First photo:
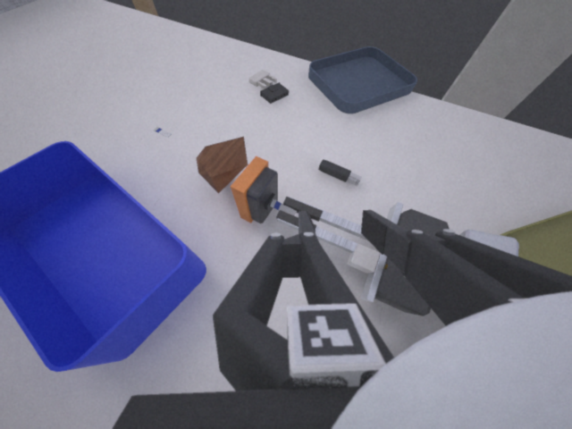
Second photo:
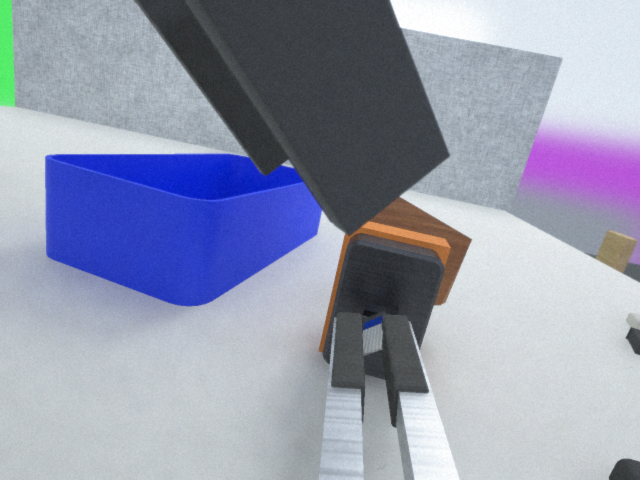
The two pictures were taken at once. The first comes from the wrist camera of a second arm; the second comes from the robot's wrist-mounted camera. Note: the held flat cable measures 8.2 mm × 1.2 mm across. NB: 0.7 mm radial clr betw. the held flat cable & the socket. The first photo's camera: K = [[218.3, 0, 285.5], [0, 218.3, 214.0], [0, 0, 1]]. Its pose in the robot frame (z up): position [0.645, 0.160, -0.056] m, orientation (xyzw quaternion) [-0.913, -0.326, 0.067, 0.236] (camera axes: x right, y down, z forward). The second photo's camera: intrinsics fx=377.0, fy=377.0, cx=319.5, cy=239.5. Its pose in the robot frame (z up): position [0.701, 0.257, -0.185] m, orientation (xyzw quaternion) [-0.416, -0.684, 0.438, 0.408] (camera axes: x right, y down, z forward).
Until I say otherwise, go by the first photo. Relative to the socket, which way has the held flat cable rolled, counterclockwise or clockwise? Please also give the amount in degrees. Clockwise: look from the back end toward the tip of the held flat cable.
39 deg counterclockwise
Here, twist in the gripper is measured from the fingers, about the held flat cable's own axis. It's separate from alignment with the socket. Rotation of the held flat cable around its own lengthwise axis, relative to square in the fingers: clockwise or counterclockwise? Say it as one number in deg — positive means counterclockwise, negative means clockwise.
29
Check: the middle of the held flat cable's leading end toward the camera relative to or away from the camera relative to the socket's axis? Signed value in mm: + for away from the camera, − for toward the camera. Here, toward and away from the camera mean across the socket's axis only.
-0.2
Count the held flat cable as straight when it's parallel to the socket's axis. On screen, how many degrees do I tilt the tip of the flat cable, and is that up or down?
2°, down
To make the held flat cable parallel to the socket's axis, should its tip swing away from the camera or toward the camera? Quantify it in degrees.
2 deg toward
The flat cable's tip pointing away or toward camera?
away
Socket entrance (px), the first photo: [271, 202]
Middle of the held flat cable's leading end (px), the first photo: [271, 202]
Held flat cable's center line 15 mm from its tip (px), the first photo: [284, 209]
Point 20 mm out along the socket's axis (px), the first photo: [288, 210]
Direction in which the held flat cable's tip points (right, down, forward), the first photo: [-0.85, -0.47, 0.24]
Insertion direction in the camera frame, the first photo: [-0.87, -0.44, 0.21]
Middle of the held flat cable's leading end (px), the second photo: [375, 315]
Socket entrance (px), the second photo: [375, 316]
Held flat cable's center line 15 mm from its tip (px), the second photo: [372, 333]
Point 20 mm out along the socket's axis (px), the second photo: [374, 342]
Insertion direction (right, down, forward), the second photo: [0.16, -0.25, 0.95]
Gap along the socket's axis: 0.3 mm
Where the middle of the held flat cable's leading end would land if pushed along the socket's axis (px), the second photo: [375, 315]
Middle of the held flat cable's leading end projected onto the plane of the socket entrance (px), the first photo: [271, 202]
